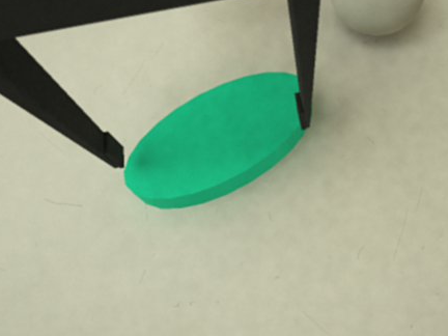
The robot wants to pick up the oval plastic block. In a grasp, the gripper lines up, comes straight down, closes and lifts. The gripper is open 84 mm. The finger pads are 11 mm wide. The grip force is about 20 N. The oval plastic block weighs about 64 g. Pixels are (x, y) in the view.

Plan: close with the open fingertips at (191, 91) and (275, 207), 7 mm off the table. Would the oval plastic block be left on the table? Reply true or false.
false
